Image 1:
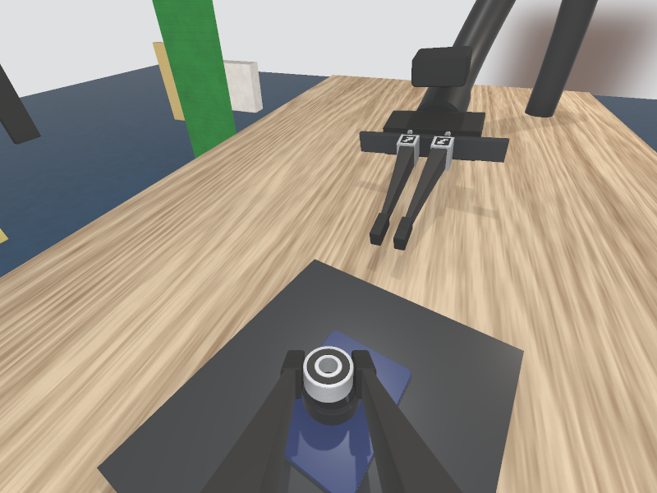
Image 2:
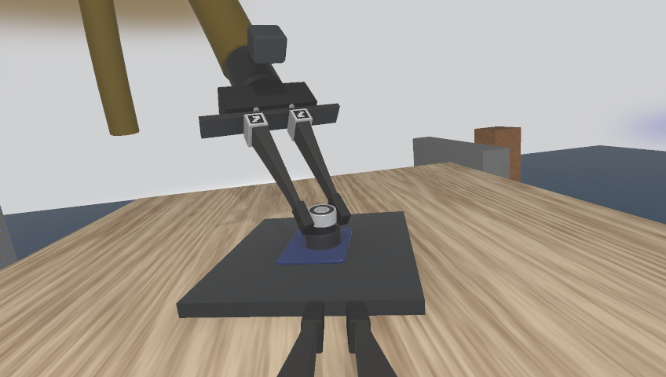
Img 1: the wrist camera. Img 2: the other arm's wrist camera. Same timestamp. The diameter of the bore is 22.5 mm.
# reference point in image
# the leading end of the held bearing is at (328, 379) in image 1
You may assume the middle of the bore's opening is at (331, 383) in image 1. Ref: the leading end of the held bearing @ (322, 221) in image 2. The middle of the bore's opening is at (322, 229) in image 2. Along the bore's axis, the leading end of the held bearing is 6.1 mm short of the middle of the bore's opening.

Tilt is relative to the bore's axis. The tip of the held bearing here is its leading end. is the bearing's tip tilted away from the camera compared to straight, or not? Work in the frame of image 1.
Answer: no
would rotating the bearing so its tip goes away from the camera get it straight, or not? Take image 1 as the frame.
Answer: yes
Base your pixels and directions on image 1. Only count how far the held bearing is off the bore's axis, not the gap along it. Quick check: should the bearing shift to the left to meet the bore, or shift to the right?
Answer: It should shift to the right.
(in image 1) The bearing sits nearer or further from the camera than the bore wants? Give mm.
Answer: Nearer, 1.6 mm.
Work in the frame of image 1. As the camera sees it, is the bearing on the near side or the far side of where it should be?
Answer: the near side
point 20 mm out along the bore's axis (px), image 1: (332, 359)
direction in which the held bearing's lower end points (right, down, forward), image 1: [0.00, 0.86, 0.50]
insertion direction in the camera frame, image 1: [0.00, 0.78, 0.62]
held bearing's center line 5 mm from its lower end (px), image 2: (322, 215)
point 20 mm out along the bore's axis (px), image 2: (319, 204)
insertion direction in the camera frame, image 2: [0.10, 0.97, 0.21]
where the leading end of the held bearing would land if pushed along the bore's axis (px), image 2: (323, 228)
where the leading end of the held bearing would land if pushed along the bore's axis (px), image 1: (328, 386)
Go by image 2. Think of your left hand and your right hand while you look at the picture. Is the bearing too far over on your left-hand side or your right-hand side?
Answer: It's too far over on the right-hand side.
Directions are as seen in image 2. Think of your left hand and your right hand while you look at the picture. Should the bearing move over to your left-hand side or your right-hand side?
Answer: It should move over to the left-hand side.
